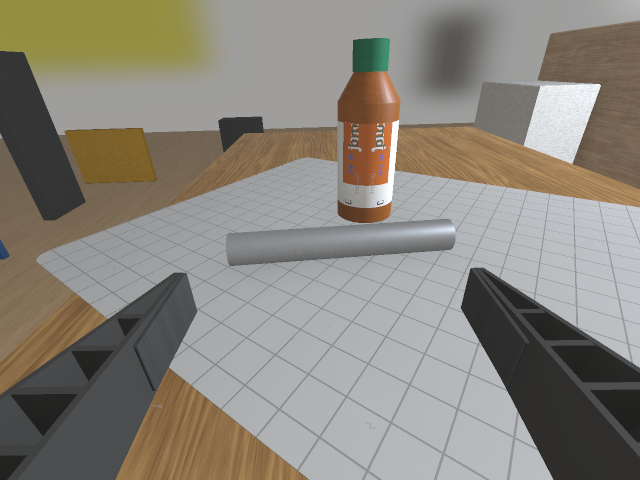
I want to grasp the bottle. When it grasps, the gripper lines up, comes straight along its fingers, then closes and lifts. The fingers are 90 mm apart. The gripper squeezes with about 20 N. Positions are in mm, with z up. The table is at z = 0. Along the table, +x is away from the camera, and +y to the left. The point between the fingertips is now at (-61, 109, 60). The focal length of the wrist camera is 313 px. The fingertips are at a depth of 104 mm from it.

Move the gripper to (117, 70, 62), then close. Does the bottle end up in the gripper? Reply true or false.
false
